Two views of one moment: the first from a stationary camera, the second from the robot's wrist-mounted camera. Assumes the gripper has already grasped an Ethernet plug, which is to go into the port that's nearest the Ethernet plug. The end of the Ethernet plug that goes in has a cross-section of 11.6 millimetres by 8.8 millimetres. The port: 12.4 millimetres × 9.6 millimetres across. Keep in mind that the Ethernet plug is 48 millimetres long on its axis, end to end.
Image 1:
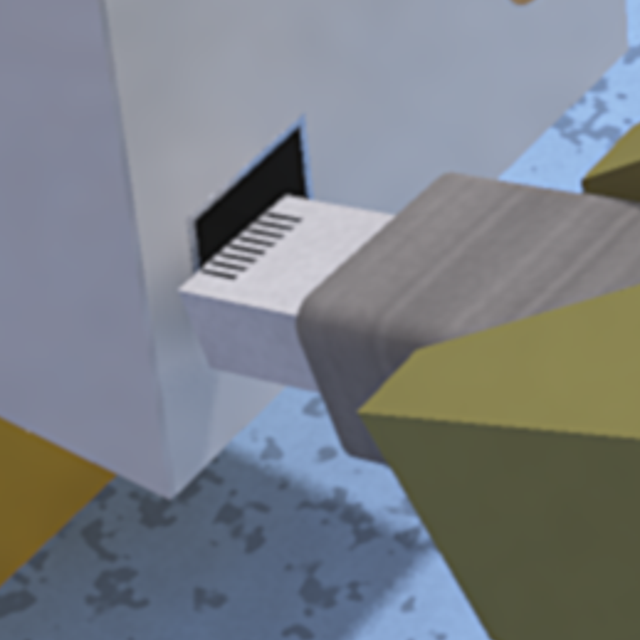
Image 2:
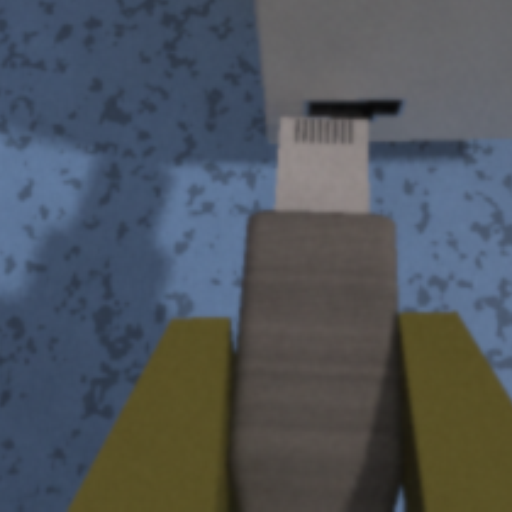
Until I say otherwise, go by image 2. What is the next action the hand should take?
Swing the Ethernet plug's tail end 3° right and 18° away from the camera, pivoting on its tip. Shift the Ethernet plug 0.0042 m right and 0.0021 m towards the camera. Then push it straight in.
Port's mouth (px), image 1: (252, 211)
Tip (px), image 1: (246, 280)
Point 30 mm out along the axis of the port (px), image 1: (608, 363)
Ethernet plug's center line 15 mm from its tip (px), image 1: (398, 312)
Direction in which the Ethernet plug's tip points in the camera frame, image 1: [-0.69, -0.02, 0.72]
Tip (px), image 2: (324, 130)
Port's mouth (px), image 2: (354, 108)
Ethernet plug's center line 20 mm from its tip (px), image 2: (320, 274)
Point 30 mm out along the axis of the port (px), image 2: (366, 354)
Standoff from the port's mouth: 0.0023 m
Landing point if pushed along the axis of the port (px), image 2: (323, 114)
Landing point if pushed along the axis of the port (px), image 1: (220, 269)
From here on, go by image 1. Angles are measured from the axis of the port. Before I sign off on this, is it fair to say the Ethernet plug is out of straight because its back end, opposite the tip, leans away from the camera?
No
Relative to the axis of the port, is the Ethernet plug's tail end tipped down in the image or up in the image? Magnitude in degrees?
8° up
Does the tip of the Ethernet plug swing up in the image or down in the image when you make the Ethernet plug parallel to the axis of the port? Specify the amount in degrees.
8° up
